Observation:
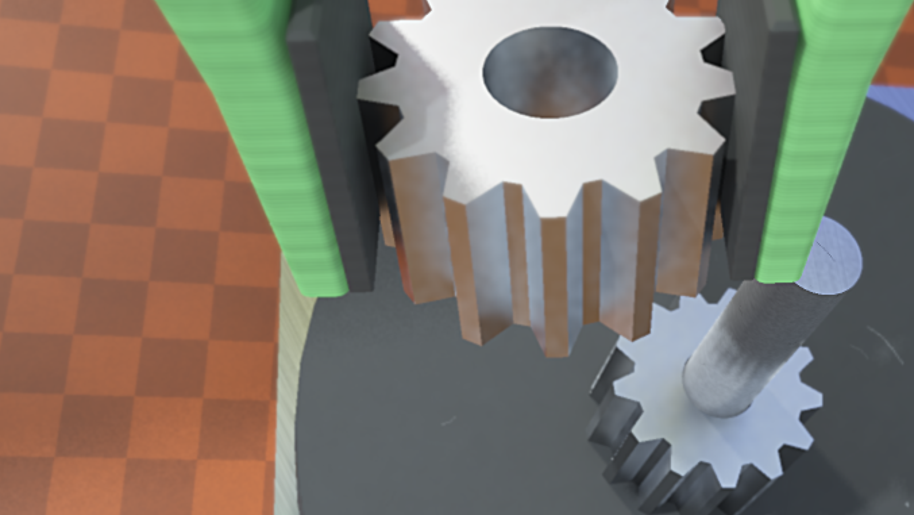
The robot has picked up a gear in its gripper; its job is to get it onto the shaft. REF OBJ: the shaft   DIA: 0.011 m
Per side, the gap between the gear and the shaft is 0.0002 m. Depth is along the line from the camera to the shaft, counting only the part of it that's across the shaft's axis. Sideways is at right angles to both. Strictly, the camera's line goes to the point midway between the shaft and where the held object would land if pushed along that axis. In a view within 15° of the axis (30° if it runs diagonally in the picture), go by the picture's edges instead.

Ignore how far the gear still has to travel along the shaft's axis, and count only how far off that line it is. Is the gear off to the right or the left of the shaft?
It's off to the left.
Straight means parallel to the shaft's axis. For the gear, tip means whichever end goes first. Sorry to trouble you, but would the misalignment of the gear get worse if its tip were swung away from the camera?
No
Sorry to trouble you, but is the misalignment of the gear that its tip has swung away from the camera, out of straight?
No
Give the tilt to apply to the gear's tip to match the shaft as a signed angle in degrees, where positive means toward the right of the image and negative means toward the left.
-15°
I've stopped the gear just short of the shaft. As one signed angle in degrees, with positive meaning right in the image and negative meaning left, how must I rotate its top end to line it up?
15°
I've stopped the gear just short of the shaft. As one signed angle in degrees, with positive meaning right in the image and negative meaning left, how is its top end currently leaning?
-15°
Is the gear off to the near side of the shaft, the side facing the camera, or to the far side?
near
